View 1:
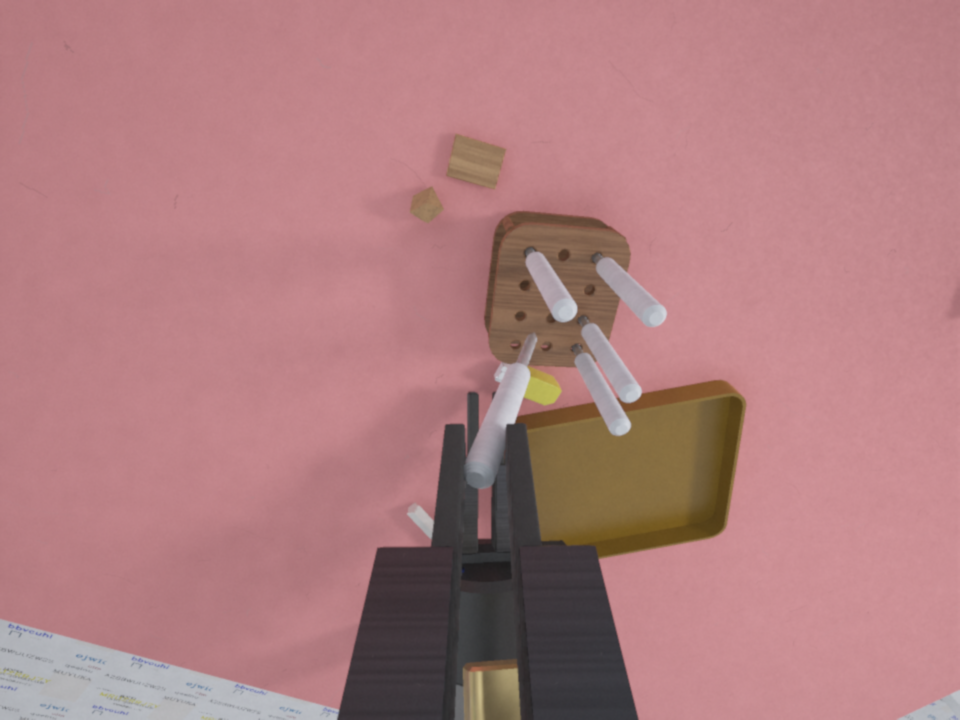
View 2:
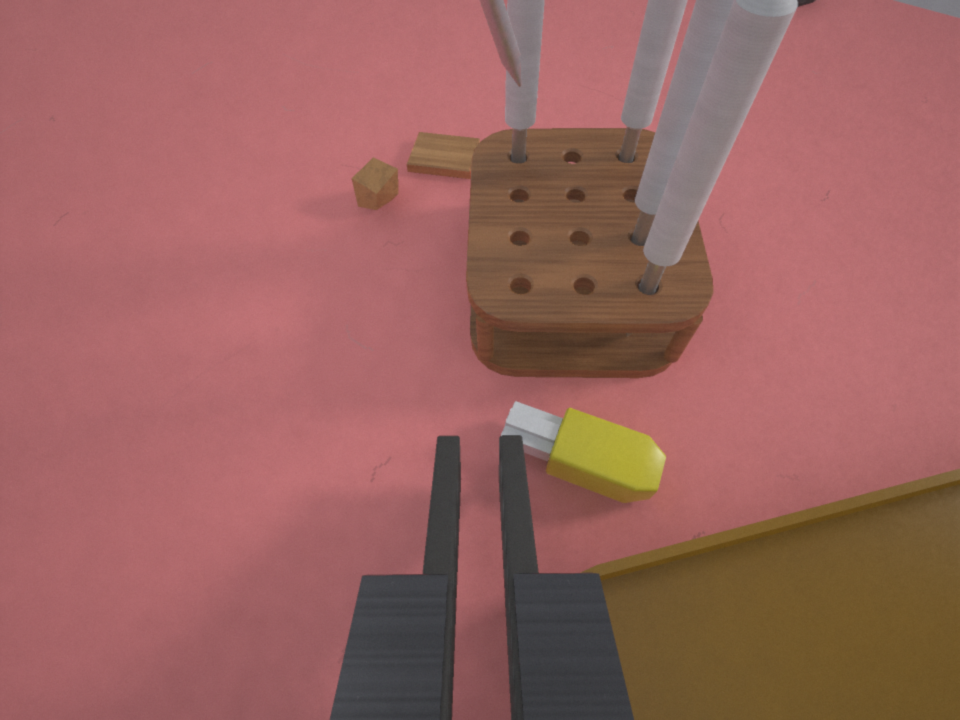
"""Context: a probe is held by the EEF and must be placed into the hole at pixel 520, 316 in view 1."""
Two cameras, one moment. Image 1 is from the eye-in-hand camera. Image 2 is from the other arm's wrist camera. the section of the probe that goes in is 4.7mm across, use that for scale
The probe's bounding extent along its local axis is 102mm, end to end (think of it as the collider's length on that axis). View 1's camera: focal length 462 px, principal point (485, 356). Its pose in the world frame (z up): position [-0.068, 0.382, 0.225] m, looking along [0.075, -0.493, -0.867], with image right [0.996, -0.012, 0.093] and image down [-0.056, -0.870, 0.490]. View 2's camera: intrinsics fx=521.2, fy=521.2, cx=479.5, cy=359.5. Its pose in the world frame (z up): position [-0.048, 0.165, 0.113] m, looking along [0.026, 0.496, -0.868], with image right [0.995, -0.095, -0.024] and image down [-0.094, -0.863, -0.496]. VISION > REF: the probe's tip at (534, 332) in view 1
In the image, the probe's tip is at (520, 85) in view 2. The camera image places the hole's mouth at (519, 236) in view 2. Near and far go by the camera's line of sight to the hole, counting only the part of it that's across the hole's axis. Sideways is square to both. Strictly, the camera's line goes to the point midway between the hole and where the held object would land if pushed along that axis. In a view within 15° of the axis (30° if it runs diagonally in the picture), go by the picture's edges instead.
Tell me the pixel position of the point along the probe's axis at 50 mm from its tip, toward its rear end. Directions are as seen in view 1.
(513, 385)
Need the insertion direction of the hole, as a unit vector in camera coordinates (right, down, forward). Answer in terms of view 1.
[-0.09, -0.49, 0.87]
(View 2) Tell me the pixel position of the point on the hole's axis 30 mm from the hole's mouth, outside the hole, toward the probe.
(525, 152)
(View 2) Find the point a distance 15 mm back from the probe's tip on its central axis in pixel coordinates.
(499, 24)
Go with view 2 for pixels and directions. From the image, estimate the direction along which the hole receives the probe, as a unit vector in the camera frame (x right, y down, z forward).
[0.02, 0.50, 0.87]
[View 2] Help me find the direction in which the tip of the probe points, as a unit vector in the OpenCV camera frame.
[0.36, 0.48, 0.80]
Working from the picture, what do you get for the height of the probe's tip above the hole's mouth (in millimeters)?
41.1 mm
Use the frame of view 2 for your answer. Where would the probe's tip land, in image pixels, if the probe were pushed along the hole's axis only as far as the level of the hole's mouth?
(514, 211)
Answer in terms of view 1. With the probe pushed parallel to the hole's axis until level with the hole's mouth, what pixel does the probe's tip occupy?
(520, 299)
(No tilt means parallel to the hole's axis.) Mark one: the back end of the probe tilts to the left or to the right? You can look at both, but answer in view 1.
left
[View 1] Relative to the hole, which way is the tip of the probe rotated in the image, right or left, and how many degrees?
Right, 17 degrees
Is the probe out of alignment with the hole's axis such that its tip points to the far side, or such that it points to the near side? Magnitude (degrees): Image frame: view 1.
Far side, 10°
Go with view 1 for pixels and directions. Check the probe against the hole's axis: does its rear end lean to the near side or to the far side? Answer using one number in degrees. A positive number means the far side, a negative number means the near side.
-10
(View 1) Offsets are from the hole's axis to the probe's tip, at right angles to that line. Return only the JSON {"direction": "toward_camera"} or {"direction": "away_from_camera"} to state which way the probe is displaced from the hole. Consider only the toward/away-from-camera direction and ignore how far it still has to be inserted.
{"direction": "toward_camera"}
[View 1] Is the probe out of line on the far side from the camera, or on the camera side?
On the camera side, 10.0 mm.
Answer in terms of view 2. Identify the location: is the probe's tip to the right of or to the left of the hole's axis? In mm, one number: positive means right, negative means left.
-2.1
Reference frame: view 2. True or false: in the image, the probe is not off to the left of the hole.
False
